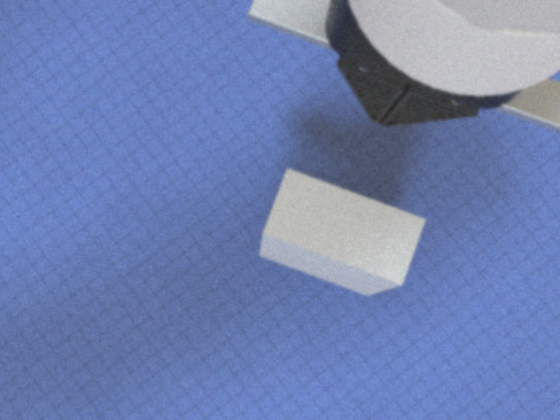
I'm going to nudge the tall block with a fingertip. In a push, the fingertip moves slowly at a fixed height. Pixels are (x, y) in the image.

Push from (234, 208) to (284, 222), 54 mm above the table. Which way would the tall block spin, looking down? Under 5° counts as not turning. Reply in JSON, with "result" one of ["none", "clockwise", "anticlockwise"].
{"result": "none"}

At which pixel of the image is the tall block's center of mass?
(332, 239)

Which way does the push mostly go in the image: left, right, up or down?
right
